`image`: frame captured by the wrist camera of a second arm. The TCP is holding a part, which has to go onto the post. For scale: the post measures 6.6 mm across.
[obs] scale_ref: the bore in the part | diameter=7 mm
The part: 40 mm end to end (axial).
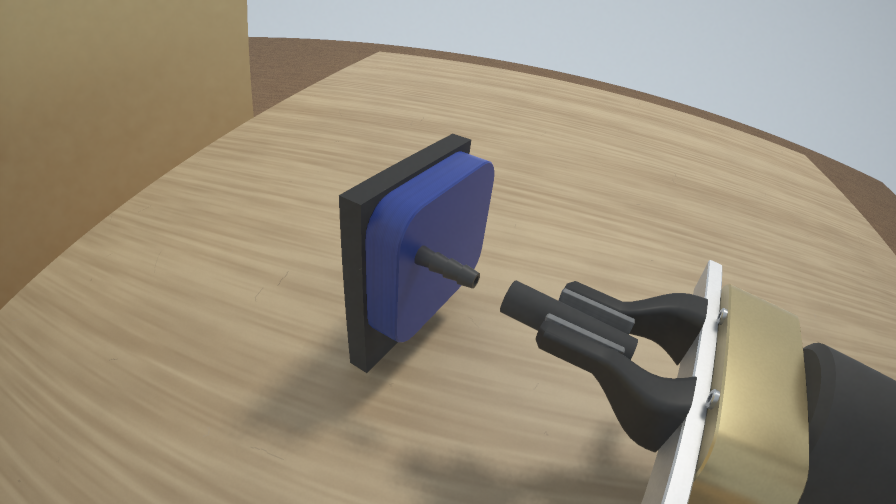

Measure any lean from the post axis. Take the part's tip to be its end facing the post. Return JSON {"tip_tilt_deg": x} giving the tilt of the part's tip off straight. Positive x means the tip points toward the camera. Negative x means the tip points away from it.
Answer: {"tip_tilt_deg": 4.0}

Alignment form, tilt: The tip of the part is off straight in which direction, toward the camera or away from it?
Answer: The tip is off straight by 4.0° toward the camera.
